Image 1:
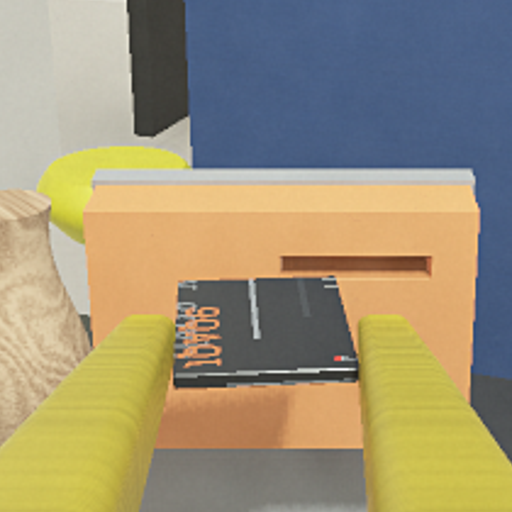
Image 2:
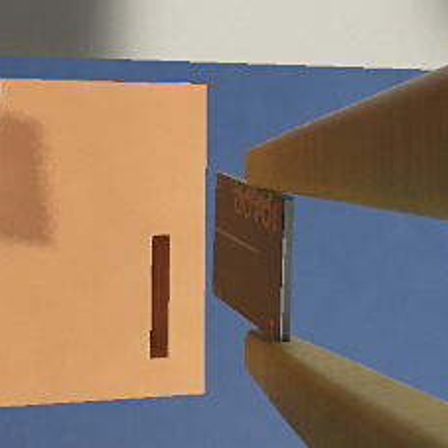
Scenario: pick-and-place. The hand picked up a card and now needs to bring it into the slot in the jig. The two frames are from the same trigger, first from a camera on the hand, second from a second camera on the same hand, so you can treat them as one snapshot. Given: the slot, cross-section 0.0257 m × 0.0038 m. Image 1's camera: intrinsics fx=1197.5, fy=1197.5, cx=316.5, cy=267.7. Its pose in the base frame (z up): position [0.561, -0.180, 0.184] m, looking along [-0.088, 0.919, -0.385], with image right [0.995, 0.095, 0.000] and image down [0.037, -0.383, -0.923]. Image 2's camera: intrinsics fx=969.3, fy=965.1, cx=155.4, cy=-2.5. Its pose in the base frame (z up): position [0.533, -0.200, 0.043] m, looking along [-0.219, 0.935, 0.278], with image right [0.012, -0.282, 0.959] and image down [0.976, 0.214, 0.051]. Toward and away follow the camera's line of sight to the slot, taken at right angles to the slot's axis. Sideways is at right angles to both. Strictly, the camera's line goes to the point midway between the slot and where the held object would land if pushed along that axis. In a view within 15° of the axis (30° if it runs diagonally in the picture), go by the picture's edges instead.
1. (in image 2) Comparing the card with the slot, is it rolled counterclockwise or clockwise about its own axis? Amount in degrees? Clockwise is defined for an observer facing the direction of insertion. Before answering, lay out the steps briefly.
Across its leading end, its midline runs from [216, 292] to [220, 171]
Matched to the slot, that would run from [216, 292] to [220, 171]
So it's rolled about 0°
Answer: 0 degrees
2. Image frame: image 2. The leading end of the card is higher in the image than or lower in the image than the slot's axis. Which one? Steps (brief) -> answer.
Leading end at [218, 231], slot at [159, 296]
Gap along the axis ≈ 20.5 mm
Pushed straight in, it lands at [186, 221]
Its miss has a component of 79.0 px up in the image
Scale that way ≈ 4.72 px/mm
Offset = 79.0 / 4.72 = 16.7 mm
Answer: higher
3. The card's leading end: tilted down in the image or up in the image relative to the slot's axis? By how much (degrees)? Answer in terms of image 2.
up, 4 degrees
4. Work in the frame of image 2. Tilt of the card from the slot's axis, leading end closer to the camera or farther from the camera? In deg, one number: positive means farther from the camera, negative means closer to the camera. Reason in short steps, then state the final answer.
If it were straight, the card would be seen about 21° from end-on
It's seen about 24° from end-on
Its back end leans 24 - 21 = 3° farther from the camera, so its leading end points closer to the camera
Answer: -3
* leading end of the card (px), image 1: [257, 284]
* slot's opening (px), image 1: [355, 268]
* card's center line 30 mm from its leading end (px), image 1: [266, 372]
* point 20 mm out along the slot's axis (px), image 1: [359, 317]
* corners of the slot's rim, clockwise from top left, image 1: [280, 257], [430, 257], [430, 278], [280, 278]
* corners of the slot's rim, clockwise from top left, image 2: [152, 235], [169, 235], [167, 357], [150, 358]
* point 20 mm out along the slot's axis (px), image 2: [189, 314]
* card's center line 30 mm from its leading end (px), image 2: [281, 267]
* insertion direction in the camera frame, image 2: [-0.28, 0.12, 0.95]
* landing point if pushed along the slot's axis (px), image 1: [262, 236]
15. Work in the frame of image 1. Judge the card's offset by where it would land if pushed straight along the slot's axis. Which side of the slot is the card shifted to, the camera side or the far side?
The camera side, 5.6 mm.
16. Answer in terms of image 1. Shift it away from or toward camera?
Away
